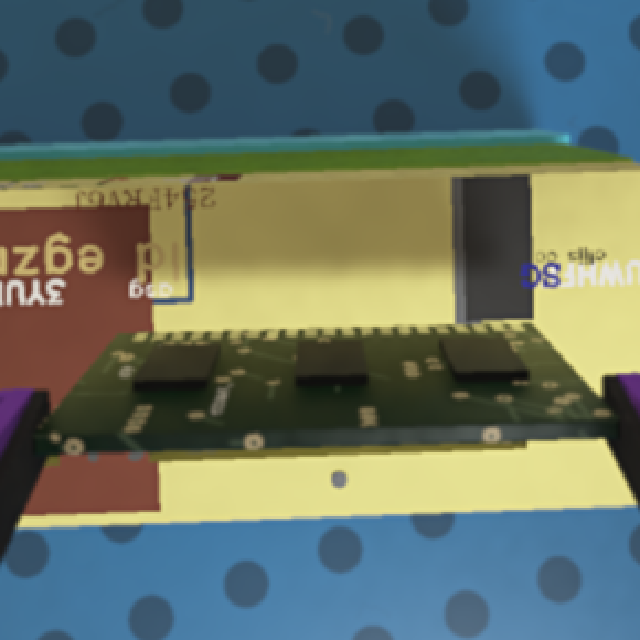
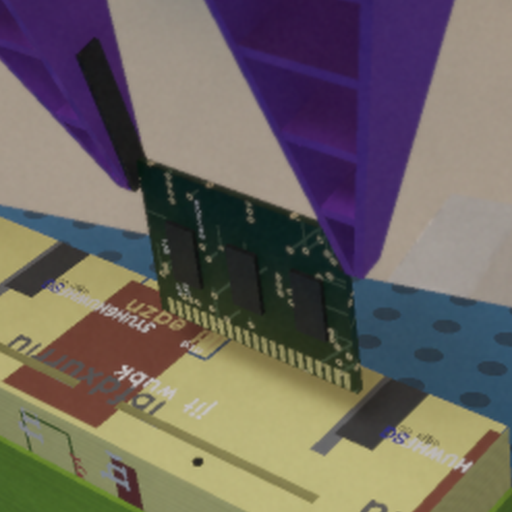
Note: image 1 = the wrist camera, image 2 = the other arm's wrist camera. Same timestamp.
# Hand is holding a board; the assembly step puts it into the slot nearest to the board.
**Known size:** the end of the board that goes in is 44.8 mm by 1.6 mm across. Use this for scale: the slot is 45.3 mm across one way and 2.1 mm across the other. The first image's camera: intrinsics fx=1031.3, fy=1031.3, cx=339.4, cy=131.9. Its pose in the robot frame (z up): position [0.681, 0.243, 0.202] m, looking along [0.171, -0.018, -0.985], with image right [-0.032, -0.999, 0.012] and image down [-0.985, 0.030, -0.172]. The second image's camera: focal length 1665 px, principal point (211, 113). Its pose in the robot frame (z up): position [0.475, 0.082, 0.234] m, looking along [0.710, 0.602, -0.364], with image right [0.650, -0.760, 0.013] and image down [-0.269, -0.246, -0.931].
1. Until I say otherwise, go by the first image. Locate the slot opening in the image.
(338, 447)
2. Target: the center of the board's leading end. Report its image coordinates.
(325, 334)
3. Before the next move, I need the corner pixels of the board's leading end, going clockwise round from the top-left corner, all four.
(121, 332), (528, 322), (528, 336), (121, 347)
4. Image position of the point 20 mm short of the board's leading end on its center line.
(326, 387)
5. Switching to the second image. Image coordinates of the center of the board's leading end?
(258, 348)
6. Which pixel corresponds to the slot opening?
(212, 449)
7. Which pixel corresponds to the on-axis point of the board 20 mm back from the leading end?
(245, 257)
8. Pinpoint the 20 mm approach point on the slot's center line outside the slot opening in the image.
(197, 360)
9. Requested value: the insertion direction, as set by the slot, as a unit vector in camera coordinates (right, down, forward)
[0.12, 0.85, 0.51]
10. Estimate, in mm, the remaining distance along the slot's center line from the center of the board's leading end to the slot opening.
11 mm
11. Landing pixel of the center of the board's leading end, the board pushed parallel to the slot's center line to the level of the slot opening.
(265, 395)
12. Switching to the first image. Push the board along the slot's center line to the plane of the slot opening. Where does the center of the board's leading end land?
(325, 313)
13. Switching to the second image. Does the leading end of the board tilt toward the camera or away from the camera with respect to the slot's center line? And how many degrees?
0 degrees
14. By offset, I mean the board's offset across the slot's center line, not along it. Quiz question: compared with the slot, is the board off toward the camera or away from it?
Away from it
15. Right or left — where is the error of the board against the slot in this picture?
Right
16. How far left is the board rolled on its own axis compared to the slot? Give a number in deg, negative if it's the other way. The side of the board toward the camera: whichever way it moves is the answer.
0
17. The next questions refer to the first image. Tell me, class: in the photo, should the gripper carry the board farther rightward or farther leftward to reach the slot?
It should carry it farther rightward.
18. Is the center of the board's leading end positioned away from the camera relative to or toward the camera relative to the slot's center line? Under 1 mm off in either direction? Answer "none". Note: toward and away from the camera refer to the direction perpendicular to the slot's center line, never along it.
toward
